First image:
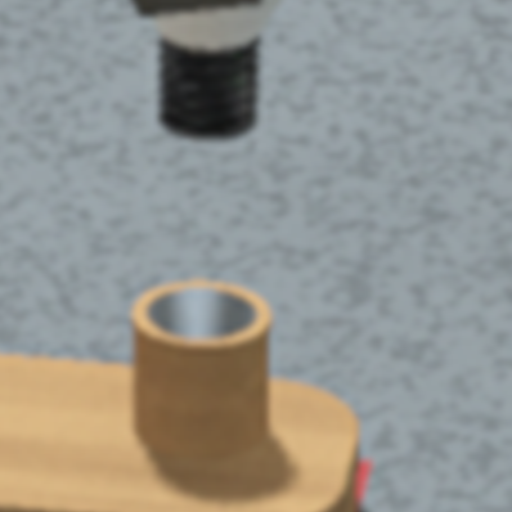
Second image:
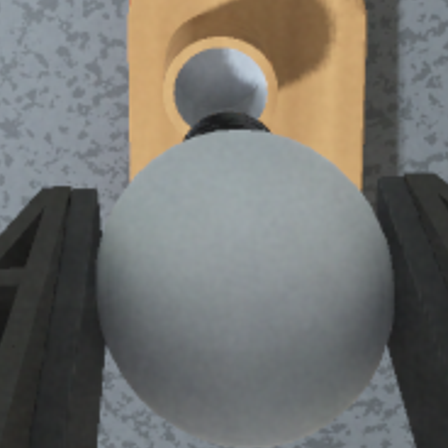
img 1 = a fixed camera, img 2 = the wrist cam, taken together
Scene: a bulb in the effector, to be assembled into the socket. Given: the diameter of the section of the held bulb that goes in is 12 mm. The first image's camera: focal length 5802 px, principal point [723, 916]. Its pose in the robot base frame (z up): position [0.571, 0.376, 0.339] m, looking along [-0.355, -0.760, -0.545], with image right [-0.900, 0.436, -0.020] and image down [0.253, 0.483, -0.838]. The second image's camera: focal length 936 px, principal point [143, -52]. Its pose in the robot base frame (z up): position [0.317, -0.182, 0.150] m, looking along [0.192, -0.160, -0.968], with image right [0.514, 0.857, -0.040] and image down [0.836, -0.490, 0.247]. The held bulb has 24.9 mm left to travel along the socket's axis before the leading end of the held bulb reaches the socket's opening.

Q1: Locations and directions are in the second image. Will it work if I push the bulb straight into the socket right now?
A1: Yes. It's lined up and straight, so guide it straight in.
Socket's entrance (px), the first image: [201, 313]
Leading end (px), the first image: [207, 121]
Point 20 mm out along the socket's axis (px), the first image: [203, 159]
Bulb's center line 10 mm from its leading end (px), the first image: [208, 42]
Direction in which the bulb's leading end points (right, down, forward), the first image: [-0.06, 0.84, 0.55]
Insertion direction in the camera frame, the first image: [-0.06, 0.83, 0.55]
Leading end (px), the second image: [228, 158]
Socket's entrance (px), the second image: [220, 93]
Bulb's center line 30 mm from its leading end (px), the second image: [244, 298]
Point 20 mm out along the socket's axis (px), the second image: [226, 146]
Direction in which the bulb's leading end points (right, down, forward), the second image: [0.04, -0.17, 0.99]
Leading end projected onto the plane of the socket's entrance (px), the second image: [220, 90]
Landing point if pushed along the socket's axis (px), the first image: [205, 313]
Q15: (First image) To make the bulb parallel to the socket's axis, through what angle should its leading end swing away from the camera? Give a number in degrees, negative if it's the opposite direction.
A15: 0
